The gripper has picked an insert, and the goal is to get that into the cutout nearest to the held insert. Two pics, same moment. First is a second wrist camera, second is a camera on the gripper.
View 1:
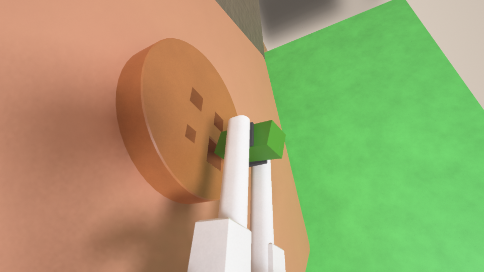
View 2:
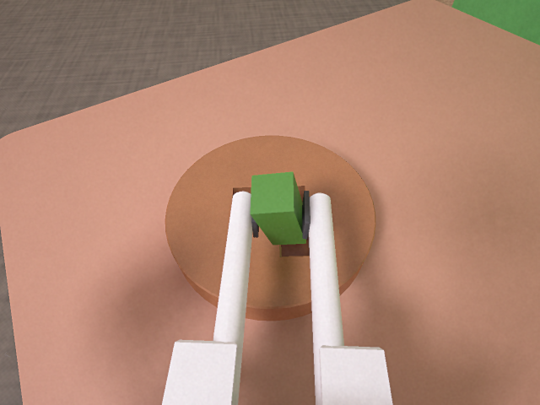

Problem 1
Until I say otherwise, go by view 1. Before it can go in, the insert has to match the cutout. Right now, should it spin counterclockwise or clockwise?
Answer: counterclockwise

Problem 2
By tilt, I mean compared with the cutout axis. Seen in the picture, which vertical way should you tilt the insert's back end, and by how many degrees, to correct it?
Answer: Up, 3°

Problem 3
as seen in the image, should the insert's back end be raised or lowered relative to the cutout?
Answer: it should be raised.

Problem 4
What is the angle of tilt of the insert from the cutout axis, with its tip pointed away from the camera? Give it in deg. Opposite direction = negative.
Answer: 17

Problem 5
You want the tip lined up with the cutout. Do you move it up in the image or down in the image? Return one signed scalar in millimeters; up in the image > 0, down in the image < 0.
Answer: -2.8

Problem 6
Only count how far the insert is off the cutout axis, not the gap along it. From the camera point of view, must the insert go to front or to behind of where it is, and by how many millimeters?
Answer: To behind, 4.7 mm

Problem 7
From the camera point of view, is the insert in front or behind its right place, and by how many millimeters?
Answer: In front, 4.7 mm

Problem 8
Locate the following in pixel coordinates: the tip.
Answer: (225, 147)

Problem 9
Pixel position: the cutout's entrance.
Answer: (215, 154)

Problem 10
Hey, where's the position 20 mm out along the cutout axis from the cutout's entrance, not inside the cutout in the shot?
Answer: (239, 148)

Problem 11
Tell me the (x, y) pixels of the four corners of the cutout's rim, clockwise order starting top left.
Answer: (210, 137), (223, 149), (221, 170), (207, 160)

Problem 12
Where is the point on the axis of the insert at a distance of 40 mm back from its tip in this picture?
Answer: (274, 139)

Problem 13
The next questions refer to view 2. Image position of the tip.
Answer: (289, 228)

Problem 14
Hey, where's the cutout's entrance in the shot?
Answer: (298, 238)

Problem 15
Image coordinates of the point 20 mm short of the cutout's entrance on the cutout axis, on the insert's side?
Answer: (301, 217)

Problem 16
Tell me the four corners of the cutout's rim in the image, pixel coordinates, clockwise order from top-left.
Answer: (280, 224), (314, 223), (318, 254), (281, 255)

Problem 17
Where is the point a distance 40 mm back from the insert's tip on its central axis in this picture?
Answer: (272, 194)

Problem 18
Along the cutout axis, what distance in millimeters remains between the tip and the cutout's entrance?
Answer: 11.5 mm

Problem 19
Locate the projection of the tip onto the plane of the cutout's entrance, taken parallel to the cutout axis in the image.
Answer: (288, 239)

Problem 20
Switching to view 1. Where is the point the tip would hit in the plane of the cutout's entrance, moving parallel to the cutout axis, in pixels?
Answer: (211, 151)
